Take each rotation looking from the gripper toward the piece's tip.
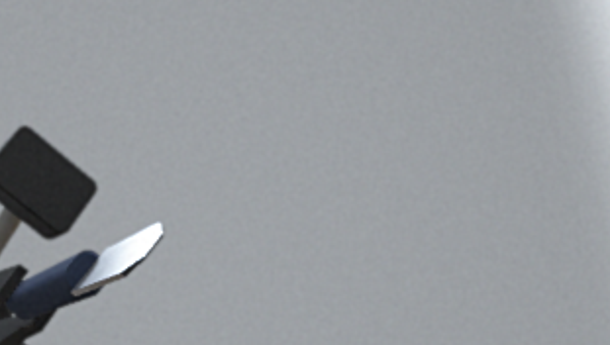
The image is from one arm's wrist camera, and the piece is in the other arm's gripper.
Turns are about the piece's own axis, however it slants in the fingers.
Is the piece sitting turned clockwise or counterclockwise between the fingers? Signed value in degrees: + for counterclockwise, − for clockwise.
+4
